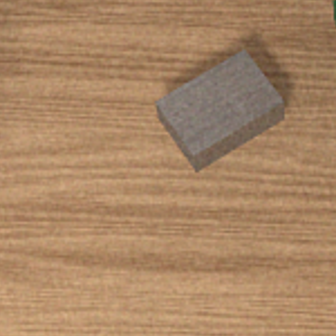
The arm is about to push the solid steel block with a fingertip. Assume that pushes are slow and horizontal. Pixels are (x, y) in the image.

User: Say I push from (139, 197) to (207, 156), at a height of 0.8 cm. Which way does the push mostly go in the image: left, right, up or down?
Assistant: right

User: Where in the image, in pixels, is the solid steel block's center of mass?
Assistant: (220, 110)

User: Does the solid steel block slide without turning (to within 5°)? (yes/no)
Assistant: no
